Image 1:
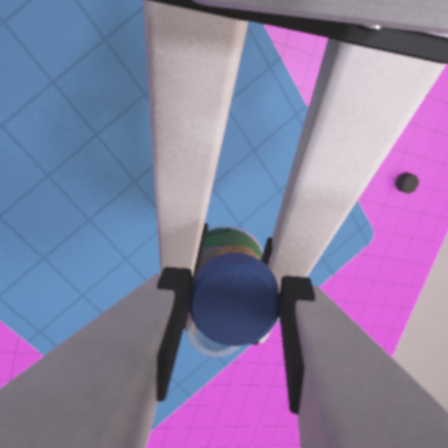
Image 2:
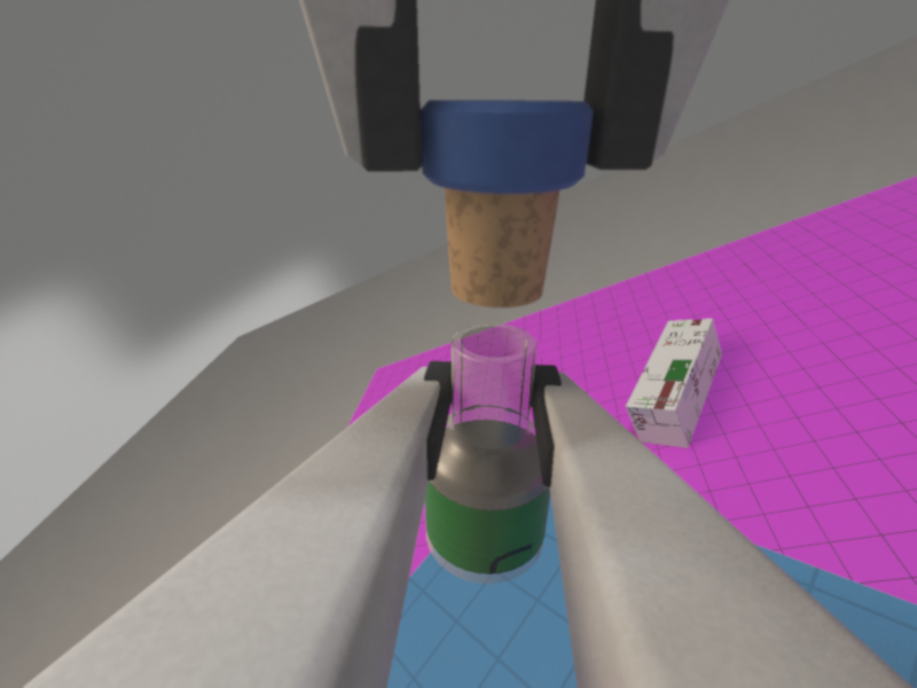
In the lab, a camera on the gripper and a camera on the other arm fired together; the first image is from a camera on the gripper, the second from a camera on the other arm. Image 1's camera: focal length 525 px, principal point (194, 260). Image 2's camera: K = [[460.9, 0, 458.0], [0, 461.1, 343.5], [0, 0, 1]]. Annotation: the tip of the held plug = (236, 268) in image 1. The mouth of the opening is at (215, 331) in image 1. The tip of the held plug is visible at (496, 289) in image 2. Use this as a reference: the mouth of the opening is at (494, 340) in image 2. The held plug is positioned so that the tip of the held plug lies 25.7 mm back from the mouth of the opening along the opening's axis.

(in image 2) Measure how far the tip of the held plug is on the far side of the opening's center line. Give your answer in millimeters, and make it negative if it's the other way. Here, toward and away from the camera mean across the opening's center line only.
-33
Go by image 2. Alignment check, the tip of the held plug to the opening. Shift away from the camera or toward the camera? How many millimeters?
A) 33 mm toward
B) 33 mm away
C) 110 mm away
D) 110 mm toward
B
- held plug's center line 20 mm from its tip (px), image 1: (234, 300)
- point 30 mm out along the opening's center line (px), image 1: (207, 383)
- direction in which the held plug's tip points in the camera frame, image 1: [0.10, -0.35, 0.93]
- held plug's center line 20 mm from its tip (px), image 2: (504, 134)
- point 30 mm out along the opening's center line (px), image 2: (500, 208)
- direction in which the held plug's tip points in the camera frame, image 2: [0.00, 0.88, 0.47]
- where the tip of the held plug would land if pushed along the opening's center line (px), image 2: (489, 433)
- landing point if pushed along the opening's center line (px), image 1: (239, 237)
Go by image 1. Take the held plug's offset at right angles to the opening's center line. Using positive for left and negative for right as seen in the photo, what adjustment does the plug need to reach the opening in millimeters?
+4 mm
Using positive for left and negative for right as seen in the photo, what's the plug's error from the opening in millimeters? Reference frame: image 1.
-4 mm
